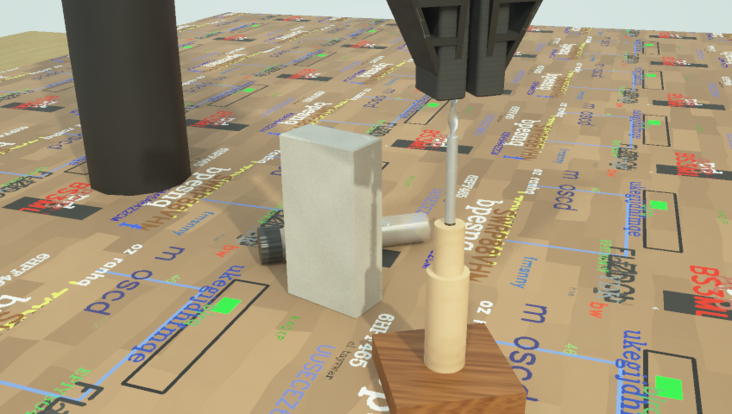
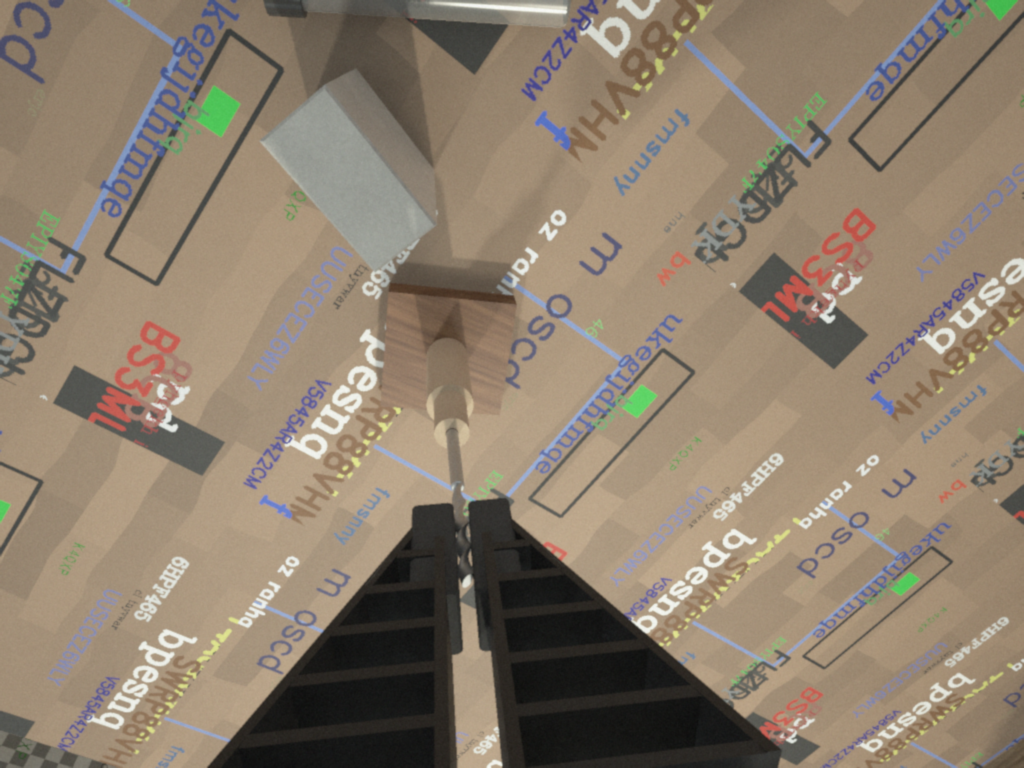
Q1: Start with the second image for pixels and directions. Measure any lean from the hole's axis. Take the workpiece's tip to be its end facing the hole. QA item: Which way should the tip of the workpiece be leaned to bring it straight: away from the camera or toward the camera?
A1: The tip should be leaned 3.1° toward the camera.
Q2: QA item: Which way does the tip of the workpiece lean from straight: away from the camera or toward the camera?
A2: The tip leans 3.1° away from the camera.
